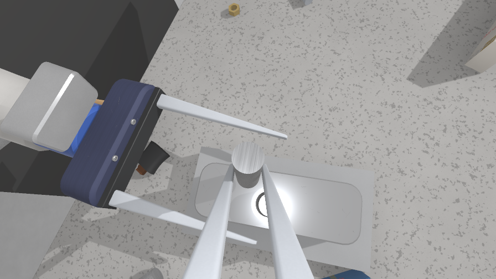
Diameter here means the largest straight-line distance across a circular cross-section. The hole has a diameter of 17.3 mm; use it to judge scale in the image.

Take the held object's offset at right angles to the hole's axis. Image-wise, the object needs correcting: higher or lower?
Lower

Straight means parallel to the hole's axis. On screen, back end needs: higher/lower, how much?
Lower, 2°

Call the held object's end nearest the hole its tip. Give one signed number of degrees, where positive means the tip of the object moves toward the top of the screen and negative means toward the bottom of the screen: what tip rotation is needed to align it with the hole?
2

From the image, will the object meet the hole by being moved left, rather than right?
No

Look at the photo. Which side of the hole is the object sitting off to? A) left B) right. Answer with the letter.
A

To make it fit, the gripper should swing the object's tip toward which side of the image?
Right

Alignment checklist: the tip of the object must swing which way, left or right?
right
